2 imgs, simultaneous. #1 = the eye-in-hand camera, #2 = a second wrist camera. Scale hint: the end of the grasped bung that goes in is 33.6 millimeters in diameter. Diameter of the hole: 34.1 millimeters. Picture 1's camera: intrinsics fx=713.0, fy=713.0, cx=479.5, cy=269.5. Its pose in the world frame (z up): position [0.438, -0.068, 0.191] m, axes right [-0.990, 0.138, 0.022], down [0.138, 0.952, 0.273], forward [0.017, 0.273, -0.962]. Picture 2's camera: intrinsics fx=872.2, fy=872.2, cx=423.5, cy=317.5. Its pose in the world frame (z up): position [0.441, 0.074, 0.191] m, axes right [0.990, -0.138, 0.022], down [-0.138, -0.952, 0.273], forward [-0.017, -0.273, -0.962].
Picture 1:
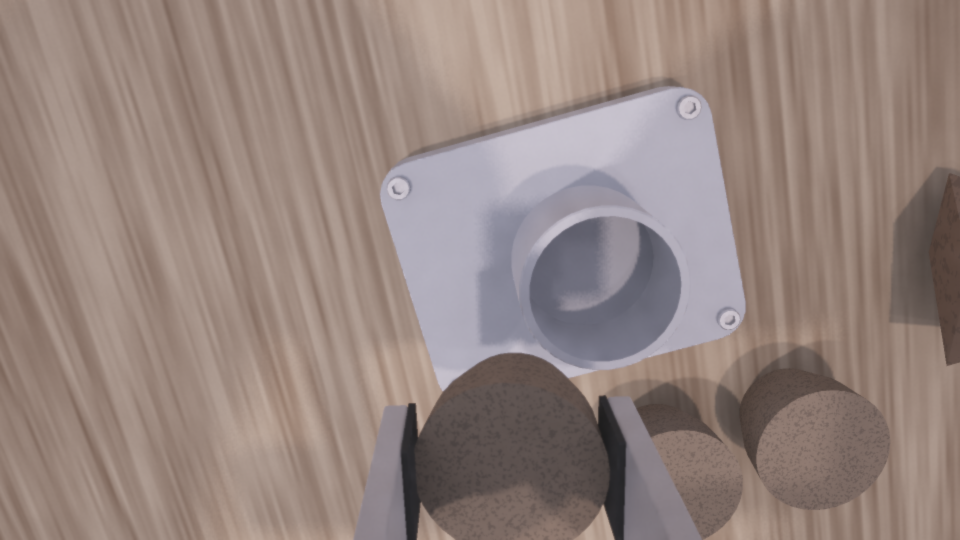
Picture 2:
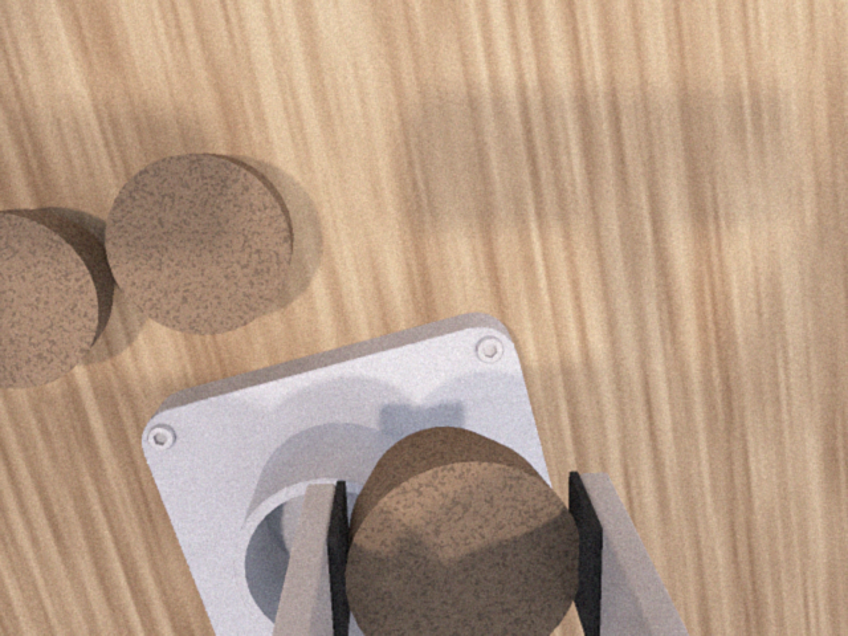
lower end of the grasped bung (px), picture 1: [515, 409]
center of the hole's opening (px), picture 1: [605, 291]
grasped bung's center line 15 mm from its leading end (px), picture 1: [512, 446]
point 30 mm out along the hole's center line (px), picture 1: [636, 340]
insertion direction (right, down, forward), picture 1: [-0.02, -0.27, 0.96]
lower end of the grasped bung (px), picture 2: [440, 496]
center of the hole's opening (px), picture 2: [331, 569]
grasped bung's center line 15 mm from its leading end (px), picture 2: [455, 540]
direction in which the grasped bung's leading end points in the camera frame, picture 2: [-0.13, -0.26, 0.96]
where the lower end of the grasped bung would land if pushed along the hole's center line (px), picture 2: [438, 463]
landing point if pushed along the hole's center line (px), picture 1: [511, 383]
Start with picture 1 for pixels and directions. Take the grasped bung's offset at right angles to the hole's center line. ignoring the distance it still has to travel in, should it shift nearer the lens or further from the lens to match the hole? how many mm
nearer the lens, 14 mm
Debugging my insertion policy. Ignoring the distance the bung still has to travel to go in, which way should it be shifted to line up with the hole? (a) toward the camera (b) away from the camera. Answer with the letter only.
a
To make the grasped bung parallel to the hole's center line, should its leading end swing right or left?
left
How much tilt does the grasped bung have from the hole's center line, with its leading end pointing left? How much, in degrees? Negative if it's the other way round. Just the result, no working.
-6
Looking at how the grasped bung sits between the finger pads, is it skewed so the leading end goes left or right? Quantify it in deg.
6° right
